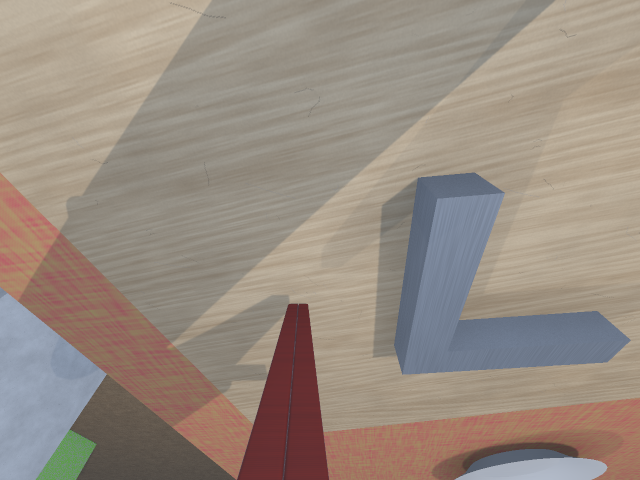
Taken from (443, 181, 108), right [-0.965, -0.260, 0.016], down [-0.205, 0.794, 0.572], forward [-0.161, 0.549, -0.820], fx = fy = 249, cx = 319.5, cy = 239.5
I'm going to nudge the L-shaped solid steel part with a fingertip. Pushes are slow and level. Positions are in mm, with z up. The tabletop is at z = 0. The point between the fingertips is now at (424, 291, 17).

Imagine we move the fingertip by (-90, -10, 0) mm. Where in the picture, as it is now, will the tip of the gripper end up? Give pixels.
(452, 322)

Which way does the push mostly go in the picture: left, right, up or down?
right

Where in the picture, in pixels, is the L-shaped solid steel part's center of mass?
(474, 318)

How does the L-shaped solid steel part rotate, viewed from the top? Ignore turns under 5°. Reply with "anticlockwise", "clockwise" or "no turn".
no turn

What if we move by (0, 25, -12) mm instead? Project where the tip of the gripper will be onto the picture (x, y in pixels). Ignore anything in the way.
(291, 319)

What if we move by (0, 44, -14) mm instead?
(286, 333)
